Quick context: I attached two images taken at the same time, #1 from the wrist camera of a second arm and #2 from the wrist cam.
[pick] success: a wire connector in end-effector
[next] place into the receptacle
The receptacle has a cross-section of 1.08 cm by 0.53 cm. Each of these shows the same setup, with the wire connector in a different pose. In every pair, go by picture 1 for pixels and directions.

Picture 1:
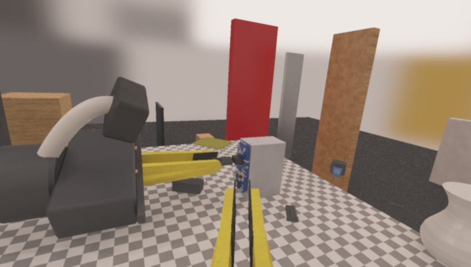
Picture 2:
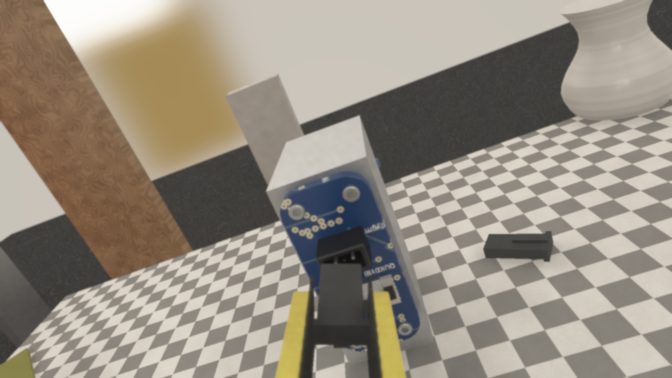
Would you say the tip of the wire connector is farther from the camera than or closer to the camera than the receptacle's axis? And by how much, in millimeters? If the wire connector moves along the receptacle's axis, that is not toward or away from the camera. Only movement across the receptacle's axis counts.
1.4 mm farther
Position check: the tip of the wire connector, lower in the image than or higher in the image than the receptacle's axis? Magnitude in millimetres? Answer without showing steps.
0.1 mm lower

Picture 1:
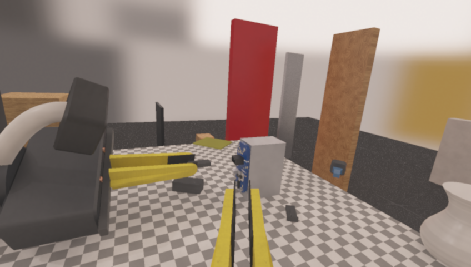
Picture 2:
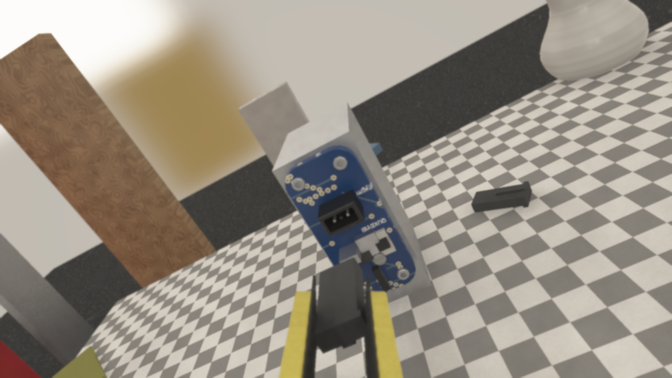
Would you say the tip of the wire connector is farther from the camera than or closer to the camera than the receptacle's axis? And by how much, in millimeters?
0.0 mm
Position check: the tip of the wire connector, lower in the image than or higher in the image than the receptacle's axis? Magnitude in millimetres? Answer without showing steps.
0.1 mm higher

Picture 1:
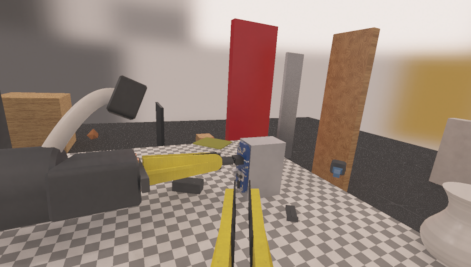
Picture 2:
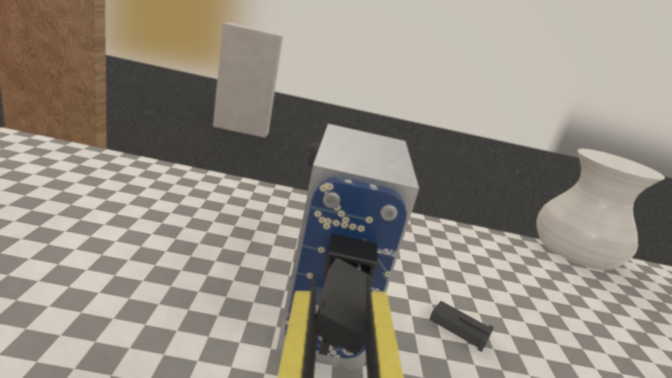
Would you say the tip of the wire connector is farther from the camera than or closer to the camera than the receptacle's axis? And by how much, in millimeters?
0.0 mm
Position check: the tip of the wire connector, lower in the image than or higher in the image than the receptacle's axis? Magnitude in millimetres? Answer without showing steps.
0.1 mm lower

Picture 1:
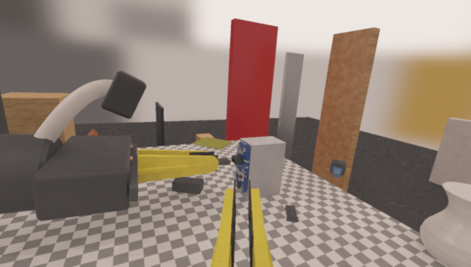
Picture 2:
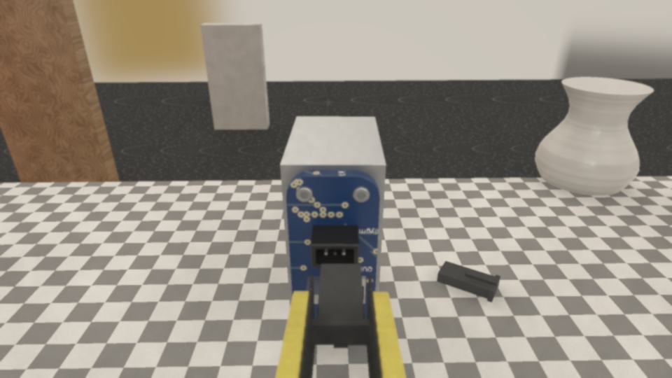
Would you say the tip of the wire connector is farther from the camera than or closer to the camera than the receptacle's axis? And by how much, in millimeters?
1.6 mm closer
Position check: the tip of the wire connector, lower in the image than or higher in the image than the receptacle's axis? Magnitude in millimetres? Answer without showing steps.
0.7 mm lower

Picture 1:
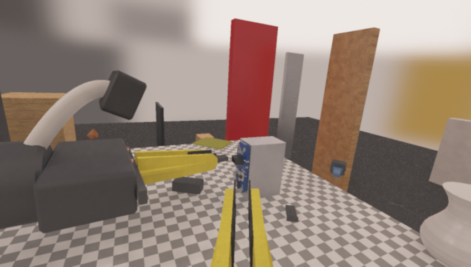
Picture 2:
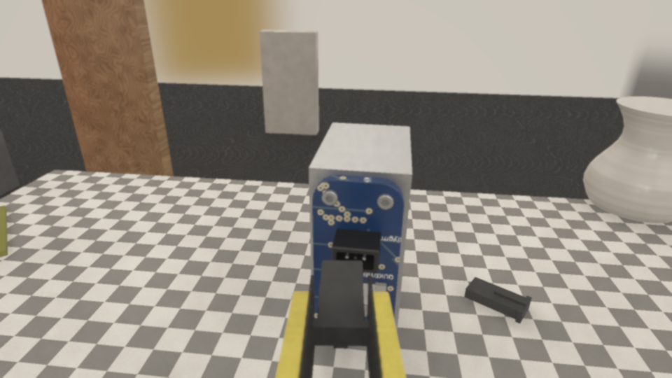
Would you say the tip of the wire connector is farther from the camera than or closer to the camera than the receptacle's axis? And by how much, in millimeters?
1.2 mm farther
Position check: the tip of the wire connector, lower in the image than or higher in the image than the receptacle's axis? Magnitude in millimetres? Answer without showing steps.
4.1 mm higher

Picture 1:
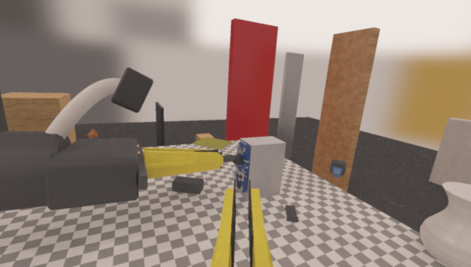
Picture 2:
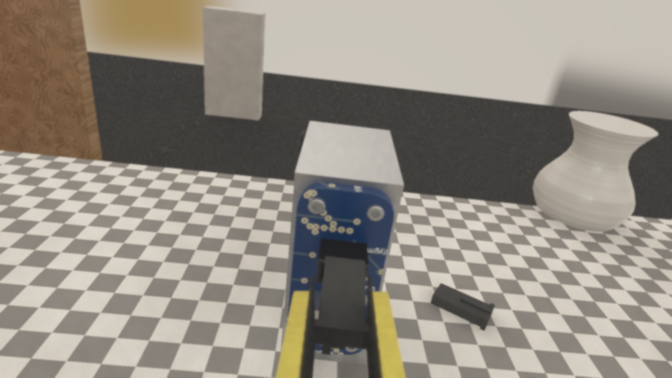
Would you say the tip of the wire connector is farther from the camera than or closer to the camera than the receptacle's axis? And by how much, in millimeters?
1.7 mm closer
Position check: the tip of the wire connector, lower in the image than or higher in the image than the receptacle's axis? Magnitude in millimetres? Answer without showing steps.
3.2 mm higher
